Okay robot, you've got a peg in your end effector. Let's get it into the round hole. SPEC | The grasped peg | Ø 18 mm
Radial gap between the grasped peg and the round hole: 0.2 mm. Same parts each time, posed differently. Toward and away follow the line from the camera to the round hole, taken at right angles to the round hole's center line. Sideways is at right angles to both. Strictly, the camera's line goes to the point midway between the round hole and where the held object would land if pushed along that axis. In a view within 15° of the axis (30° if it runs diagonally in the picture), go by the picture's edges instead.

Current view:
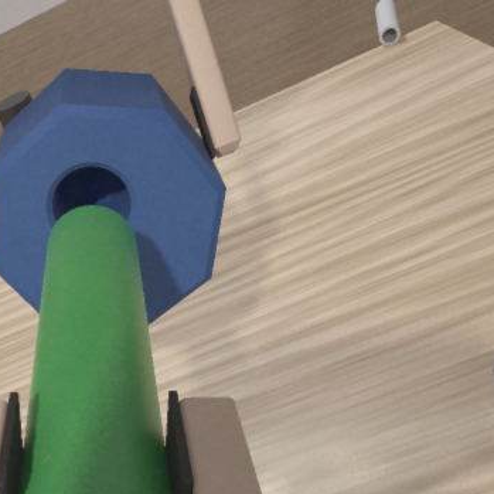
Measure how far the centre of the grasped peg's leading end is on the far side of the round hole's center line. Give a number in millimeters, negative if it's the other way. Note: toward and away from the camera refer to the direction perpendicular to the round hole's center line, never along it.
0
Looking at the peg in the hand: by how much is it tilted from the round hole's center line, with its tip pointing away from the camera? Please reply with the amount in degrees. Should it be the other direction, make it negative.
0
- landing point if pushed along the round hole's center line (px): [91, 207]

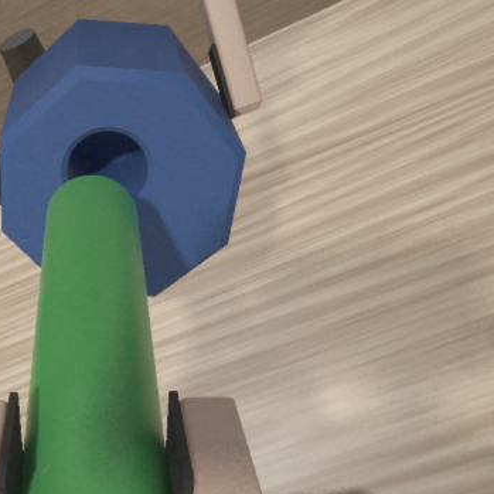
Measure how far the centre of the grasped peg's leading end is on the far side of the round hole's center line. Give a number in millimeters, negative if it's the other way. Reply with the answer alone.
-1
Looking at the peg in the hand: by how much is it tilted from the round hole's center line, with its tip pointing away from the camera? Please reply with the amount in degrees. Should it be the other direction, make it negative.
0
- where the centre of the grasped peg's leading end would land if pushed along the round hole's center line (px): [91, 170]

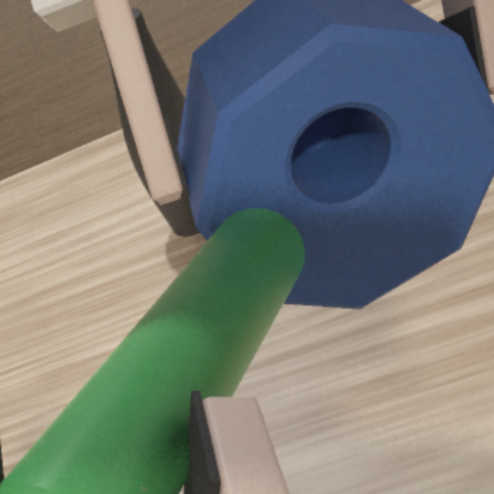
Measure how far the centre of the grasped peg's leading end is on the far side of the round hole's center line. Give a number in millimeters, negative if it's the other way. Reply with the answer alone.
6
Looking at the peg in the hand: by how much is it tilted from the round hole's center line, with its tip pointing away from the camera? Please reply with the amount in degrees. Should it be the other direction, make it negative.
18
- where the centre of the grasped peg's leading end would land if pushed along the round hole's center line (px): [255, 242]

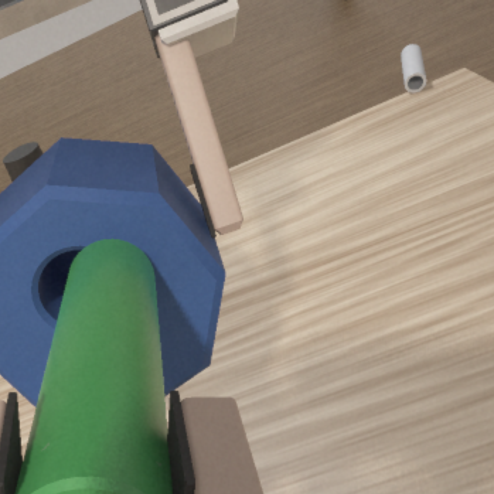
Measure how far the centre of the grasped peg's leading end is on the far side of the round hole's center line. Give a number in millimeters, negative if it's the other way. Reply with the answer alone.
-5
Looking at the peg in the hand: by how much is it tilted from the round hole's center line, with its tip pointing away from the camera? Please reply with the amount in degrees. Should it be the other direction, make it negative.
4
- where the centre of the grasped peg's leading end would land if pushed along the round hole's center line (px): [111, 275]

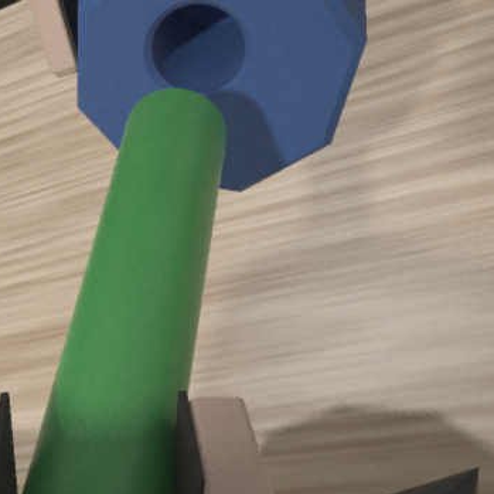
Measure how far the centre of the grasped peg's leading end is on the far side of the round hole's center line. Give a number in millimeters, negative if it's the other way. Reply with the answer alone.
2
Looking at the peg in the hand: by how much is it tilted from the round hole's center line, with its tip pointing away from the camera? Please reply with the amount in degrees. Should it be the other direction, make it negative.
0
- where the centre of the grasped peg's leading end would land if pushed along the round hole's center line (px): [191, 62]

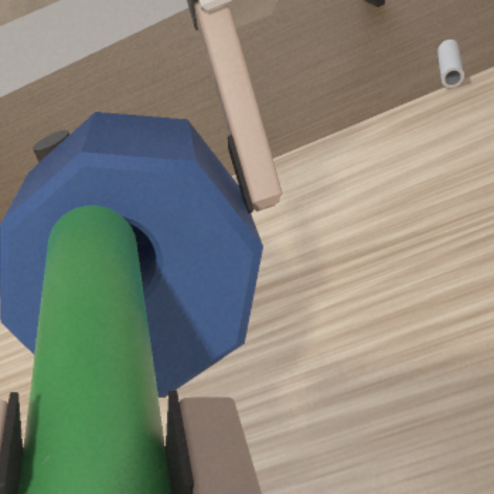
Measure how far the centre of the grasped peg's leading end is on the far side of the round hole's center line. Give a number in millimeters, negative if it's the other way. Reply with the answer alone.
-4
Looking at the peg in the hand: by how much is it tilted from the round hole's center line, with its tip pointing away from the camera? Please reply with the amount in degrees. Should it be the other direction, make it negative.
-2
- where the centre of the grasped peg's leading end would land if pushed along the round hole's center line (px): [92, 243]

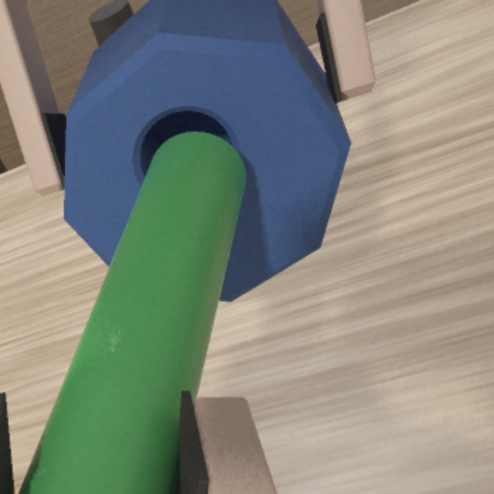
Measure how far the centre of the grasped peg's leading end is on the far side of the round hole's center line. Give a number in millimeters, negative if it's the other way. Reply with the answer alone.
0
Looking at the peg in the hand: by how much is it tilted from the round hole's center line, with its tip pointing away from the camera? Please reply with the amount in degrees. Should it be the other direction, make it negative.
-7
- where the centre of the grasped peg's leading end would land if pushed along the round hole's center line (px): [198, 158]

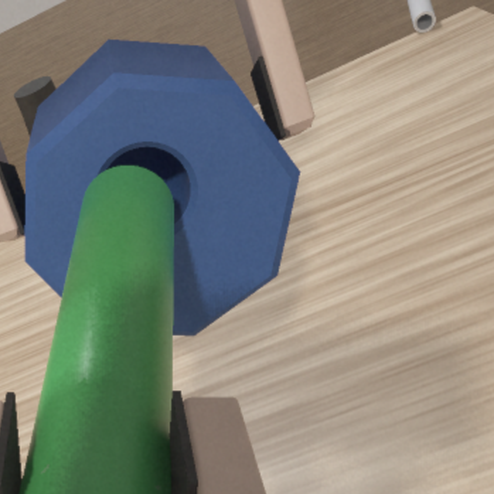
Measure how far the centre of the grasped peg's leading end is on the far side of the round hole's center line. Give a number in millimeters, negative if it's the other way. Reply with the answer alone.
0
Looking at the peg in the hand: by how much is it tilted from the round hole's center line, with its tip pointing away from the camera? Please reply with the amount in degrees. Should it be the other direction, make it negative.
-6
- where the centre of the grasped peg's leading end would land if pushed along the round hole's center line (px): [127, 200]
